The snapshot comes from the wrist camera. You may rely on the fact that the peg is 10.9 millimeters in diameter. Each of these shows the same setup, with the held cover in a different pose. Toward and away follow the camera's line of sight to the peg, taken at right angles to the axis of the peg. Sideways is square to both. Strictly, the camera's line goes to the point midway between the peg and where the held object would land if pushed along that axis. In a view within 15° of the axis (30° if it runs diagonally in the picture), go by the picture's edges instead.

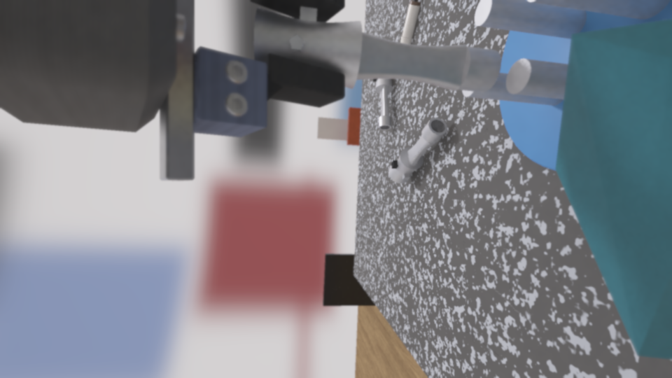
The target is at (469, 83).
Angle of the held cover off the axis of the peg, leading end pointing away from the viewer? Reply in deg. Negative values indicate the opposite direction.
0
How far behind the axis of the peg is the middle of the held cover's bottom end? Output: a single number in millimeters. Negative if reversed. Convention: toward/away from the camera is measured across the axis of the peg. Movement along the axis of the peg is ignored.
-11.4
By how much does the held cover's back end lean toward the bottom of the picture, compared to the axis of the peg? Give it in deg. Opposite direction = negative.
0
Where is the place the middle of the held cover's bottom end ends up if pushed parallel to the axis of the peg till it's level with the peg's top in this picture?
(488, 71)
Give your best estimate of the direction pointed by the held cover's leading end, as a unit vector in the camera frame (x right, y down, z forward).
[0.99, 0.05, 0.14]

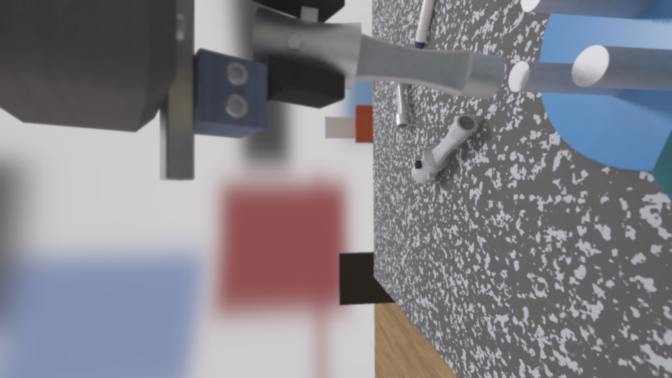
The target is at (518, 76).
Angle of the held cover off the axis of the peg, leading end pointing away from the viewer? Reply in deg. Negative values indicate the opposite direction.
-3
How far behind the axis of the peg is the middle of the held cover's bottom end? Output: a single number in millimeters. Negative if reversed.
-1.2
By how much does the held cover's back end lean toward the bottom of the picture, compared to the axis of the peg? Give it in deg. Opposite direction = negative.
-5
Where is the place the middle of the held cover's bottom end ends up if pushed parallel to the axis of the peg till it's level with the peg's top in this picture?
(520, 79)
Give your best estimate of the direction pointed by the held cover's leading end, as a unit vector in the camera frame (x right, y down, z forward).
[0.99, 0.11, 0.10]

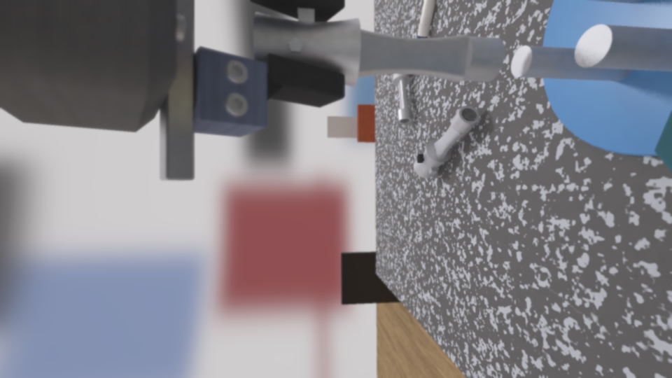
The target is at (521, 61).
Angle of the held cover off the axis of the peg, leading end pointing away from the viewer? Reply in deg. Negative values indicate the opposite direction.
0
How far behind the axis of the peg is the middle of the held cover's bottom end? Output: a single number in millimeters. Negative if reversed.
0.0
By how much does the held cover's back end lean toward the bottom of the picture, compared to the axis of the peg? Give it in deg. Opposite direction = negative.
0
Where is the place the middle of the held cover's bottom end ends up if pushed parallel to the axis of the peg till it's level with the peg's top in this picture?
(521, 61)
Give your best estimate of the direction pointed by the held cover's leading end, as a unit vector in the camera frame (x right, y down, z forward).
[0.99, 0.00, 0.10]

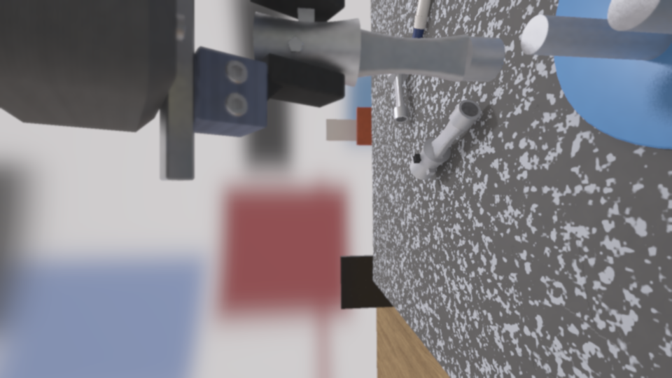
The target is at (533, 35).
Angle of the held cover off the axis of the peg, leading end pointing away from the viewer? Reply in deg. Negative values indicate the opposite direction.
0
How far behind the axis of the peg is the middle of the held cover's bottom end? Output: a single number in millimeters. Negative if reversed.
17.1
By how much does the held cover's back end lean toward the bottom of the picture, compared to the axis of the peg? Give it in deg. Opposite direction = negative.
0
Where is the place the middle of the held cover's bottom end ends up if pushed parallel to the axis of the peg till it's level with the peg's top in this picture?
(494, 60)
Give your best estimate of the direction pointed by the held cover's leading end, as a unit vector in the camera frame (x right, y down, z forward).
[0.99, 0.00, 0.10]

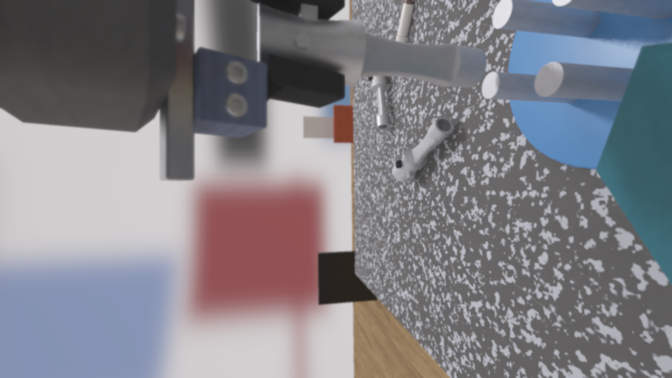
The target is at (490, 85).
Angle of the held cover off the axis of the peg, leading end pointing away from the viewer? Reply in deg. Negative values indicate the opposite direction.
6
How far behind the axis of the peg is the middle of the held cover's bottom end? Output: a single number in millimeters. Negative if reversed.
-1.2
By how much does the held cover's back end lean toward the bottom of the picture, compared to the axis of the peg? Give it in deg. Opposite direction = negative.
-2
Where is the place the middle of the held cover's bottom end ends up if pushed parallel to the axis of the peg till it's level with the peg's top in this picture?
(495, 70)
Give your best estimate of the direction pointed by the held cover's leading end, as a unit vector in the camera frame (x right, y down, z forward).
[0.96, -0.01, 0.29]

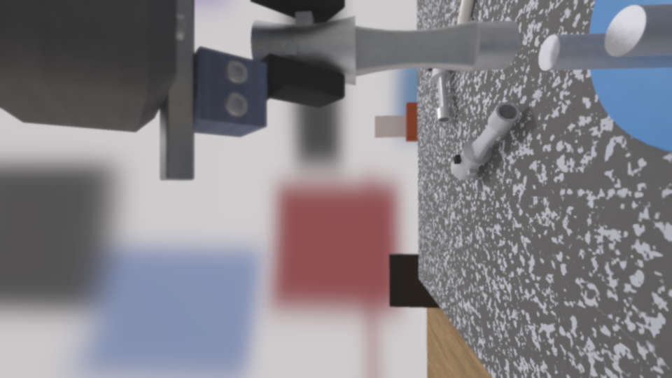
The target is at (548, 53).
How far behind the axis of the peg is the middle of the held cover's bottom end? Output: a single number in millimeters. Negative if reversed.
1.3
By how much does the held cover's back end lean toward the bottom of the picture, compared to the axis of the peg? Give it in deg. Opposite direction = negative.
1
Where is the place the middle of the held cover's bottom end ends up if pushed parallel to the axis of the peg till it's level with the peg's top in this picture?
(548, 44)
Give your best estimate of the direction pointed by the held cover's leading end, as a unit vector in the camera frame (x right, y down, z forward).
[1.00, -0.01, -0.06]
